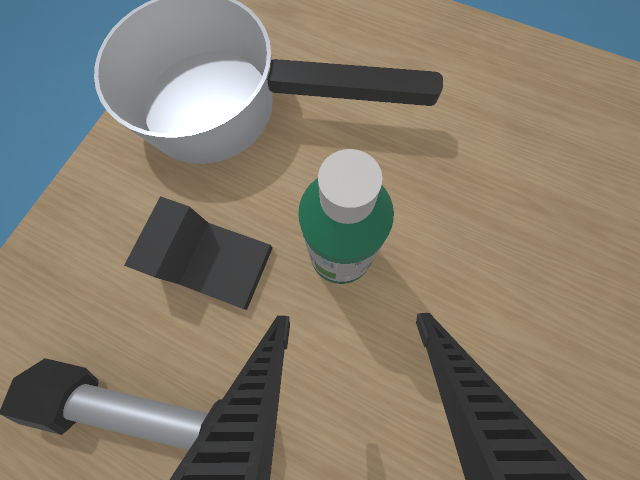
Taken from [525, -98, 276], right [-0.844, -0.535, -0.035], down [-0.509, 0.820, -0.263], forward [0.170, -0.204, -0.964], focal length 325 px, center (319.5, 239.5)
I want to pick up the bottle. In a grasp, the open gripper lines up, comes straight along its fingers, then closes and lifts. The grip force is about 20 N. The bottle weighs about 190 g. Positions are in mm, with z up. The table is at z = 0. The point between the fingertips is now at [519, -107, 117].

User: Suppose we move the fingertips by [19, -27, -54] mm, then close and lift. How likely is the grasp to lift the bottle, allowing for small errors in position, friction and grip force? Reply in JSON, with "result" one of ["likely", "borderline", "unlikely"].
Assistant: {"result": "unlikely"}

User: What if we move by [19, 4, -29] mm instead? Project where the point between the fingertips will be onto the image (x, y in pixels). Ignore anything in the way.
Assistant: [317, 308]

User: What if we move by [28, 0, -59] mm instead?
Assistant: [310, 298]
